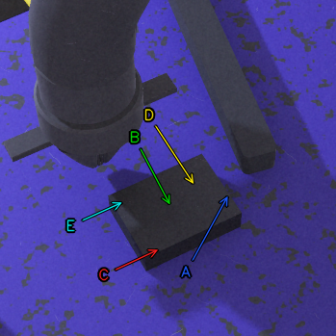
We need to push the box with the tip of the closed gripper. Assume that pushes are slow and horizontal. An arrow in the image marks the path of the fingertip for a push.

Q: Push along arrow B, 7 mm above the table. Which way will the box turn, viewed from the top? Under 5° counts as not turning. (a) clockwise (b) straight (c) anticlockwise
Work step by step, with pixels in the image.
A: The push goes from [140, 149] to [169, 203].
In the image, it goes mostly down.
The center of mass is at [174, 211].
The push's line passes through the center of mass.
Pushing down, through the center of mass, slides it with almost no turn.
Answer: b
